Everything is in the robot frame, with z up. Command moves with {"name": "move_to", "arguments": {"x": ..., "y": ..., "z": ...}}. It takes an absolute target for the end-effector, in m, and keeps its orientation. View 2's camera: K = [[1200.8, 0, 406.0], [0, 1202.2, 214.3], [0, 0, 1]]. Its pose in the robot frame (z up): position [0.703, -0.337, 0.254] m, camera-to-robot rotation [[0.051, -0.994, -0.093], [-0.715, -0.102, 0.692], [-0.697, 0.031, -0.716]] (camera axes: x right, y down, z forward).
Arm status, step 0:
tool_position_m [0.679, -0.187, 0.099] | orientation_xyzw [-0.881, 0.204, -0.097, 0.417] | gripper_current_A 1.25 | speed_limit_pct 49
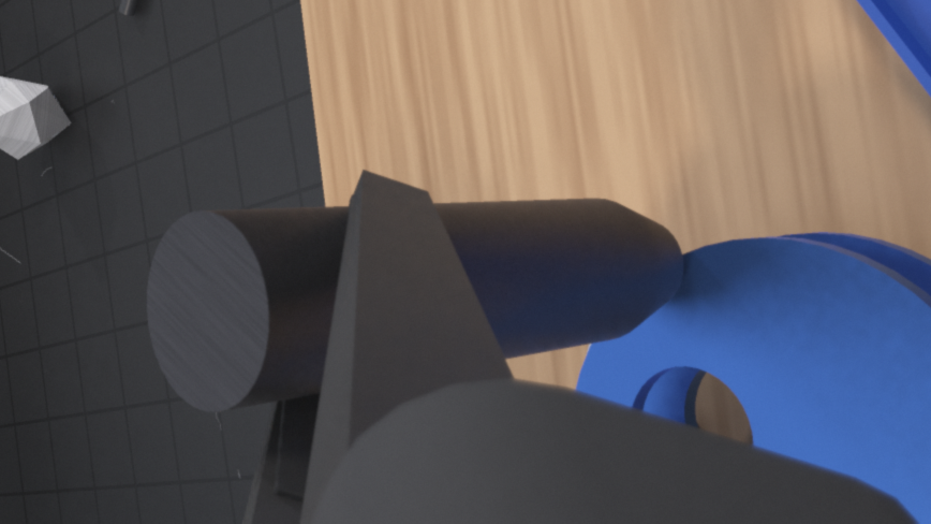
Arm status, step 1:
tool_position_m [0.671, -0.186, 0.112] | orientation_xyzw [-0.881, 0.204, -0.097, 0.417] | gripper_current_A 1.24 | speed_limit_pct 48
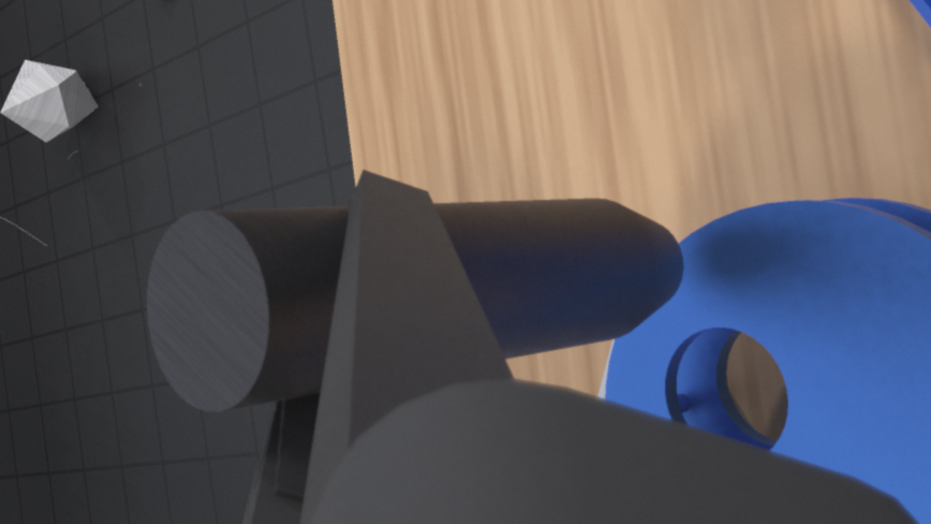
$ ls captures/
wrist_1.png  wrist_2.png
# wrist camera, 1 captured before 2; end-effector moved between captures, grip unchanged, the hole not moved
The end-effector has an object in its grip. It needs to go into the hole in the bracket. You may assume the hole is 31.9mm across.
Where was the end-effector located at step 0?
[0.679, -0.187, 0.099]
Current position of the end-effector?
[0.671, -0.186, 0.112]
